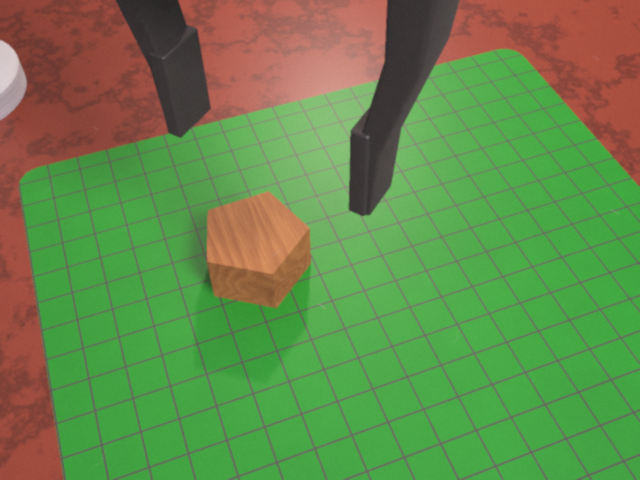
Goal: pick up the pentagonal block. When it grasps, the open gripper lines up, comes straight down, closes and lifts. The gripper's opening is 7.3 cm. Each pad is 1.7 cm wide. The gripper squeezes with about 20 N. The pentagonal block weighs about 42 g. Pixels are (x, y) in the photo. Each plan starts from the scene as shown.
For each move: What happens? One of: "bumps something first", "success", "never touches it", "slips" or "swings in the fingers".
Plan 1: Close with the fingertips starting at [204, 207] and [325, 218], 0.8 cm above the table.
slips
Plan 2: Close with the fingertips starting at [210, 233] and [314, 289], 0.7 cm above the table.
success
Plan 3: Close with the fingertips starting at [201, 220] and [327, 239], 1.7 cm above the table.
success
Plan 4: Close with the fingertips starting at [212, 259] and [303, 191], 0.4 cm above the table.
bumps something first
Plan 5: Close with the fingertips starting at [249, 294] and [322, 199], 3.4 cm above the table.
never touches it
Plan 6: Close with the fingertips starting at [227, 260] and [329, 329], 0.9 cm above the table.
bumps something first
